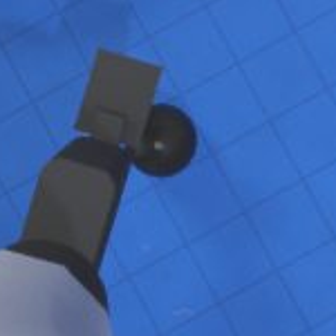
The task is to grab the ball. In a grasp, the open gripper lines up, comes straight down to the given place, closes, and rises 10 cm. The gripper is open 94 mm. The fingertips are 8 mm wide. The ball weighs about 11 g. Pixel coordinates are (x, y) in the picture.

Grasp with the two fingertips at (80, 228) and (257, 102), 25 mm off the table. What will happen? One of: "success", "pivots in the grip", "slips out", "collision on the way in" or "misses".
slips out
